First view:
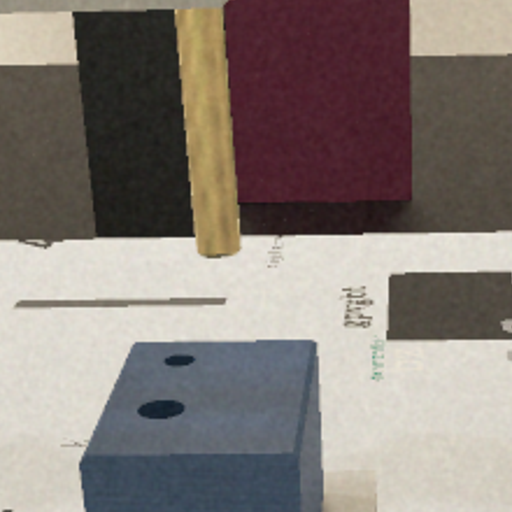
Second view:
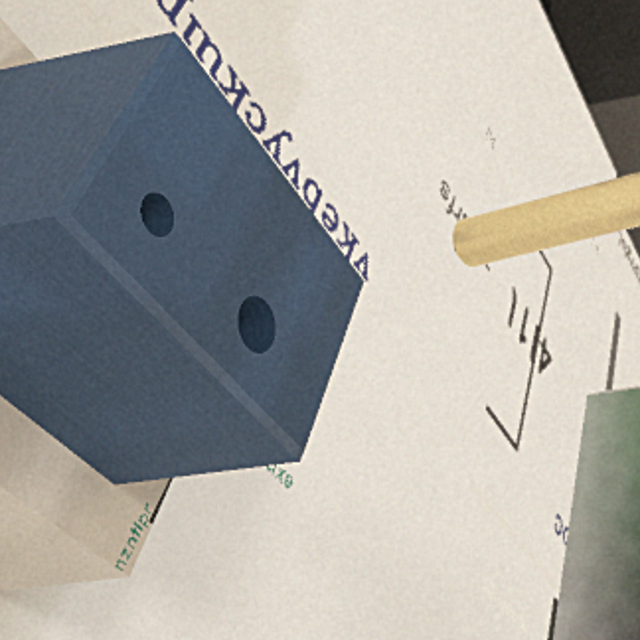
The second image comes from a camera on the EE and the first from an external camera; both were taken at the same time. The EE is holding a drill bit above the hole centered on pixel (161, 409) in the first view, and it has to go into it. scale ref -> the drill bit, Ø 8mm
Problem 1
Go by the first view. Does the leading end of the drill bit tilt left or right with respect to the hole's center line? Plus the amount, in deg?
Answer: 1° right
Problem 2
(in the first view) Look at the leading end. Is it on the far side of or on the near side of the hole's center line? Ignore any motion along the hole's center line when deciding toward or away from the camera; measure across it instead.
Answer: near side
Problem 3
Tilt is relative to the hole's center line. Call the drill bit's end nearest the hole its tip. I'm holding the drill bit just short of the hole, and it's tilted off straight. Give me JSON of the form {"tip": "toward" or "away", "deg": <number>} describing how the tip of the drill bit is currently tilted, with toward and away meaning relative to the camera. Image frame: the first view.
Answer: {"tip": "toward", "deg": 8}
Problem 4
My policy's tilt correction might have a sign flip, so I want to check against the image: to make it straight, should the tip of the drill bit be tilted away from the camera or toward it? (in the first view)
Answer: The tip should be tilted away from the camera.
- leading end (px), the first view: (219, 254)
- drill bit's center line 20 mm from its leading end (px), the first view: (209, 139)
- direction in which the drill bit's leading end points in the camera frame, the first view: [0.06, 0.94, 0.33]
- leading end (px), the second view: (464, 244)
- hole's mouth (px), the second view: (257, 324)
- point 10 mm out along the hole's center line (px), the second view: (314, 315)
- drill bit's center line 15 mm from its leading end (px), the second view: (545, 223)
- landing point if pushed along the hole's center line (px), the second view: (293, 272)
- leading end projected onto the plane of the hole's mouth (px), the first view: (230, 414)
